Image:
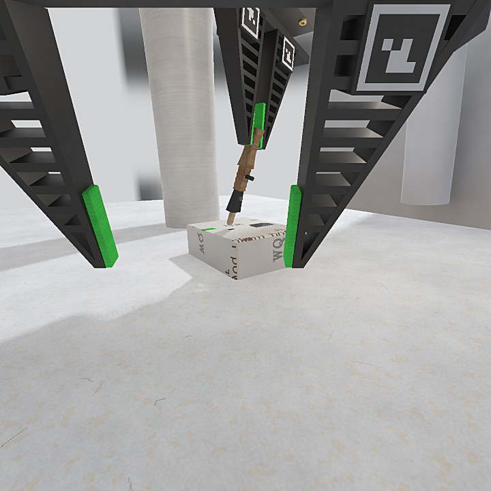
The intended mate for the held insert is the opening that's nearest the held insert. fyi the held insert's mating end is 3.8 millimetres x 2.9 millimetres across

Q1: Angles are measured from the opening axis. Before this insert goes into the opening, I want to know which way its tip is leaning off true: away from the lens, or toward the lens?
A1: Away from the lens
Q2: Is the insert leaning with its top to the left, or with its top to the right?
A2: Top to the right
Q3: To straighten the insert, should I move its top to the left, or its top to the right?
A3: Top to the left
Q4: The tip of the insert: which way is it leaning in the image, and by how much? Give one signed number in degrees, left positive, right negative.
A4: 17.6°
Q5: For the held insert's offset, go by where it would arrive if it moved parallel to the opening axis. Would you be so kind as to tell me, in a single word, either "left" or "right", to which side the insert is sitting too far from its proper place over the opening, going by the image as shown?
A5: left
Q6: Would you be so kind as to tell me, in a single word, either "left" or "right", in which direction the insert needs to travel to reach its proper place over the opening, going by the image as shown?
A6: right
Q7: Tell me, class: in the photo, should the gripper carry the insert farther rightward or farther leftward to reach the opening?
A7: It should carry it farther rightward.
